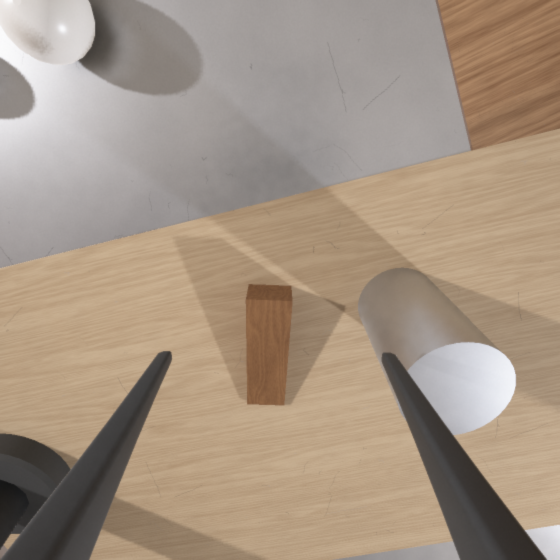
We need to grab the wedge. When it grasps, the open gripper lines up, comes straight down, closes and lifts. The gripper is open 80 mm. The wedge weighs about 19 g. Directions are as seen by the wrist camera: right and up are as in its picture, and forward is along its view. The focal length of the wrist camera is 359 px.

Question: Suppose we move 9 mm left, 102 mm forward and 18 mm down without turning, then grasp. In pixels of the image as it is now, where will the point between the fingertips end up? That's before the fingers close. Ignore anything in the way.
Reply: [265, 350]

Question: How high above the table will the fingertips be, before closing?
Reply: 6 mm

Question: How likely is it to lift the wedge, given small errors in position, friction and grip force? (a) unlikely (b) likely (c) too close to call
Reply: b
